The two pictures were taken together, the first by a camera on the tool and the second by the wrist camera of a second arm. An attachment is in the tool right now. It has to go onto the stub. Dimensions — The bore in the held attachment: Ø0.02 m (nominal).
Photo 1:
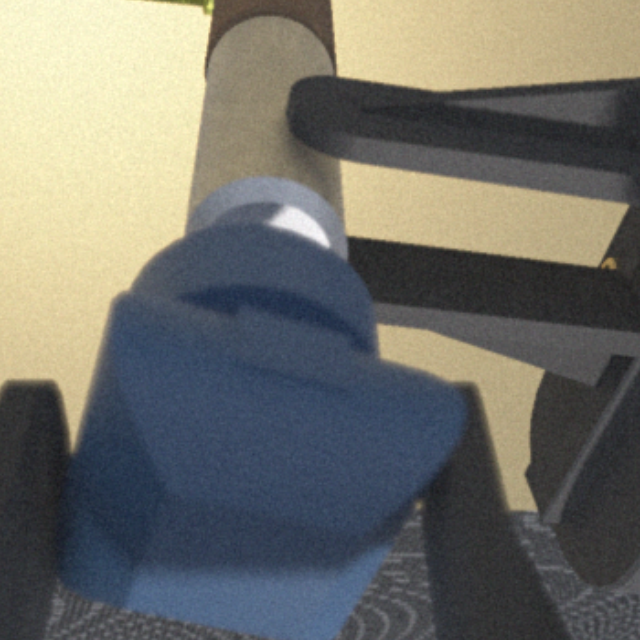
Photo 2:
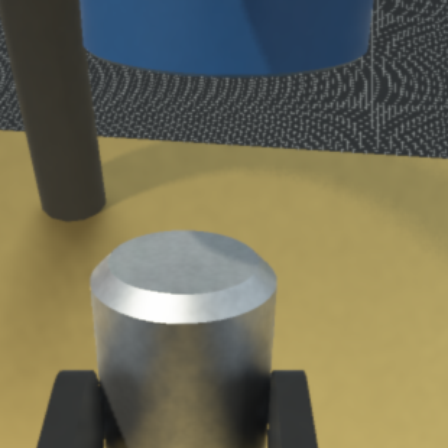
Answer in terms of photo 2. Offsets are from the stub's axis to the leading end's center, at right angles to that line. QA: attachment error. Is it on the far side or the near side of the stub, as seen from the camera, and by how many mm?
Far side, 1.9 mm

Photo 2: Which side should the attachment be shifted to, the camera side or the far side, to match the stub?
The camera side, 1.9 mm.

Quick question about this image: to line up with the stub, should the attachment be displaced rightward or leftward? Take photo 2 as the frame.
It should be displaced leftward.
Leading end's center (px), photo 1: (250, 334)
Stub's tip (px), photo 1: (265, 261)
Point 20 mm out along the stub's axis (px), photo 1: (261, 366)
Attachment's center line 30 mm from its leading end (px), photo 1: (239, 560)
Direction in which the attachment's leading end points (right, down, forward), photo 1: [-0.02, -0.70, 0.71]
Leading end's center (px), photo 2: (225, 45)
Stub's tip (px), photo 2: (183, 260)
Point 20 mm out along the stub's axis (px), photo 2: (181, 51)
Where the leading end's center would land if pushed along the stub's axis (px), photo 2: (221, 252)
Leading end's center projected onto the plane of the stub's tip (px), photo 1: (255, 229)

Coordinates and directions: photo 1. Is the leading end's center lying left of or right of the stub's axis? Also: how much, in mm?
Left, 1.3 mm

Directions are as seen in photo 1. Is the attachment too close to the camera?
Yes.

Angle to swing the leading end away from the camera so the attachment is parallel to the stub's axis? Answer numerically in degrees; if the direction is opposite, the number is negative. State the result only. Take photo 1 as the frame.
0
